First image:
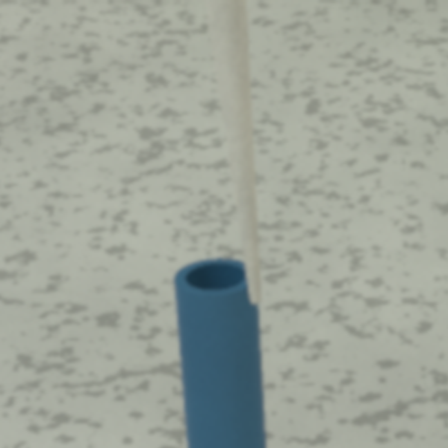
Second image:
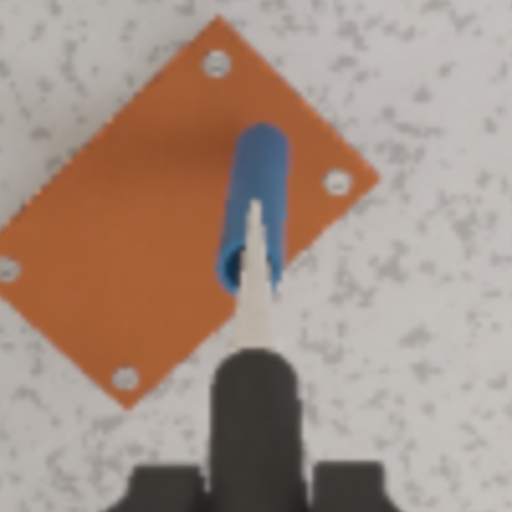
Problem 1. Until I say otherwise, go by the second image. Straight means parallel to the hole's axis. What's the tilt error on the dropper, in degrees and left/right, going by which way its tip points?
2° left
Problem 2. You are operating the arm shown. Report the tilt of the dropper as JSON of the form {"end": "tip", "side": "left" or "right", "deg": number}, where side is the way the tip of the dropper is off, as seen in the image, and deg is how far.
{"end": "tip", "side": "left", "deg": 2}
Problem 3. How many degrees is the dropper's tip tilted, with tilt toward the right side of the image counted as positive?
-2°
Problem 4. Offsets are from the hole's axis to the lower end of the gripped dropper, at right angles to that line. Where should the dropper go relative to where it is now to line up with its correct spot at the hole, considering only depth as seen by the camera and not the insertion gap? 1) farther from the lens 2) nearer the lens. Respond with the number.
1
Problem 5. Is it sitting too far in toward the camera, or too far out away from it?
Too far in toward the camera
